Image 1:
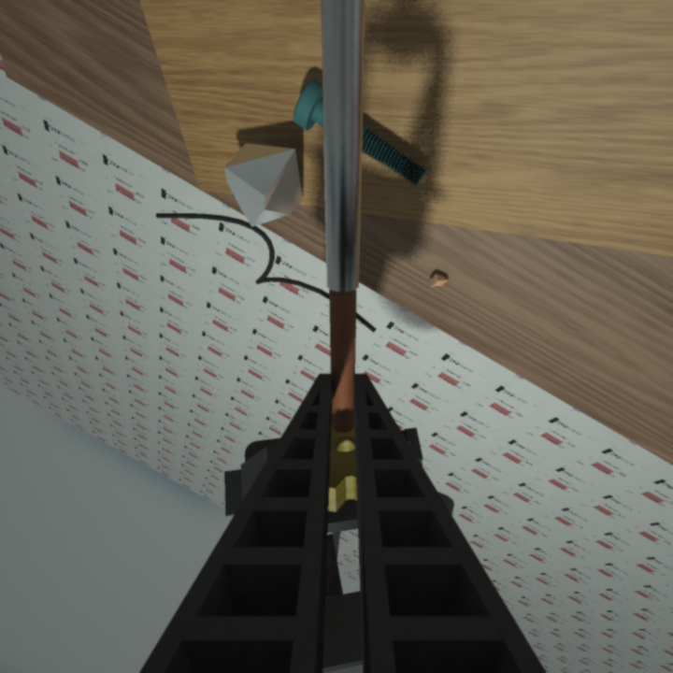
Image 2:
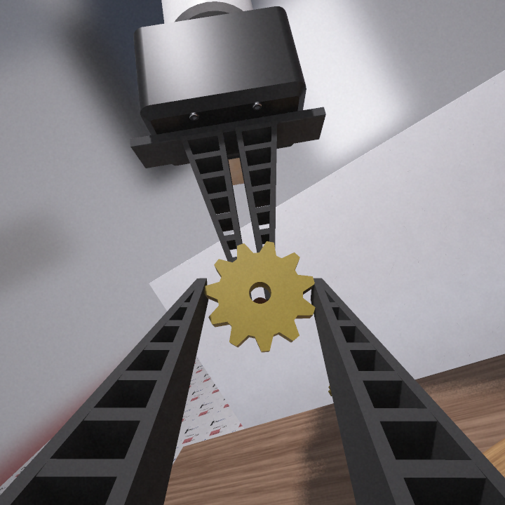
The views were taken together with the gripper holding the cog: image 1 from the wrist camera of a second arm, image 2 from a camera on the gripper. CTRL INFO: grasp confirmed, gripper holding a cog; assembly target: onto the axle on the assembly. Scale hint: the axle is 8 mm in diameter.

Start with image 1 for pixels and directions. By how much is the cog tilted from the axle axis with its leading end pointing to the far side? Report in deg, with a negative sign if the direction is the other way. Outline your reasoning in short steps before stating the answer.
Leading end at (344, 443)
10 mm back along its center line: (345, 467)
If it were straight, that would be at (344, 463)
The difference has a component of 3.9 px to the near side
At about 2.14 px/mm, that's 3.9 / 2.14 = 1.8 mm
Its tail end leans asin(1.8 / 10) = 10° that way, so its leading end points to the far side
So: +10
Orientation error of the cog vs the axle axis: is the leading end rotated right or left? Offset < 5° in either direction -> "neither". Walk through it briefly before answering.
Leading end at (344, 443)
10 mm back along its center line: (345, 467)
If it were straight, that would be at (344, 463)
The difference has a component of 0.8 px right
At about 2.75 px/mm, that's 0.8 / 2.75 = 0.3 mm
Its tail end leans asin(0.3 / 10) = 2° that way, so its leading end points left
So: neither
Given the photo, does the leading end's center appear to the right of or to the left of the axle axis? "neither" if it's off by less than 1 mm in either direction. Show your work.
Leading end at (344, 443), axle at (342, 427)
Gap along the axis ≈ 4.3 mm
Pushed straight on, it lands at (344, 434)
Its miss has a component of 2.0 px right
Scale that way ≈ 2.84 px/mm
Offset = 2.0 / 2.84 = 0.7 mm
So: neither
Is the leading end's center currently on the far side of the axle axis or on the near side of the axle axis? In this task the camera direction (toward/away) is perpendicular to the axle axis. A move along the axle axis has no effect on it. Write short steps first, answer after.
Leading end at (344, 443), axle at (342, 427)
Gap along the axis ≈ 4.3 mm
Pushed straight on, it lands at (344, 434)
Its miss has a component of 7.5 px to the near side
Scale that way ≈ 2.01 px/mm
Offset = 7.5 / 2.01 = 3.7 mm
So: Near side
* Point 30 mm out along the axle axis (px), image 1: (342, 484)
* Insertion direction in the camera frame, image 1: [0.00, -0.86, -0.51]
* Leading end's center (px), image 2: (260, 297)
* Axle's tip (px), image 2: (260, 306)
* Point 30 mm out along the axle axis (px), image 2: (260, 305)
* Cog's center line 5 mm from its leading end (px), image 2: (260, 294)
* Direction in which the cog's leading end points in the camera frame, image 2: [0.01, 0.35, 0.93]
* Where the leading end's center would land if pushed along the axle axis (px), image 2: (260, 297)
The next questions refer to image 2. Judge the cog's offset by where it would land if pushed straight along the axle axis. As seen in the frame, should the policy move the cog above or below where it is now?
Below
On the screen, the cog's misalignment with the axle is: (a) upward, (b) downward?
(a) upward
